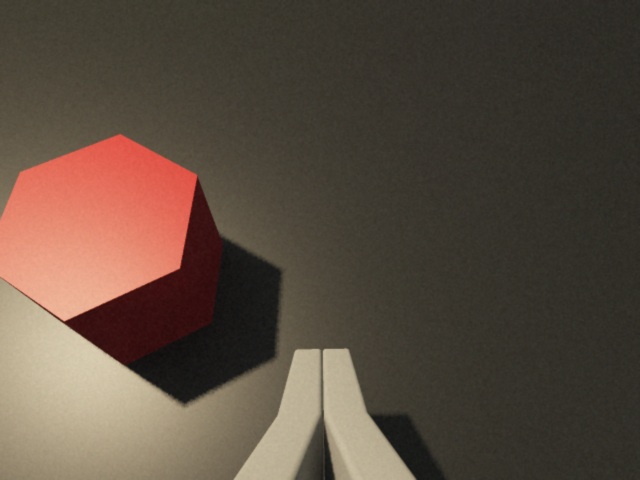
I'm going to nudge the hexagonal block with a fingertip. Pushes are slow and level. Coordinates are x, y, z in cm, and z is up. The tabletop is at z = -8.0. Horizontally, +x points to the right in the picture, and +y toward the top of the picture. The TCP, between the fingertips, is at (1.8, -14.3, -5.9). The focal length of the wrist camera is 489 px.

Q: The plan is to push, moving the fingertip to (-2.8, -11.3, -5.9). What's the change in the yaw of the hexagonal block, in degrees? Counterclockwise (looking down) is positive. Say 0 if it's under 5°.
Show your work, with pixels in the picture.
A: The push goes from (322, 382) to (134, 259).
In the picture, it goes mostly left.
The center of mass is at (122, 252). Projected to the push's height, it's at (116, 244).
The push's line passes through the center of mass.
Pushing left, through the center of mass, slides it with almost no turn.
Answer: 0
